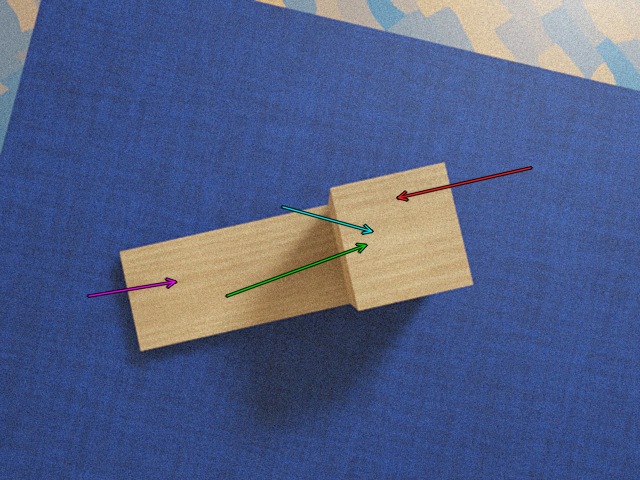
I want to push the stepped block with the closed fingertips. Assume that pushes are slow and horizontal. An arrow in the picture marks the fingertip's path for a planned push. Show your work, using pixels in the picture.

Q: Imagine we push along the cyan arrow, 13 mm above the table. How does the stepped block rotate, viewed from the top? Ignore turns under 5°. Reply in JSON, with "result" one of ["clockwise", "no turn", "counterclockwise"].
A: Center of mass: [350, 250]
Path: [282, 206] to [371, 231]
Looking along the push, its line passes 10 mm left of the center of mass.
Pushing on the left turns it clockwise.
Answer: {"result": "clockwise"}
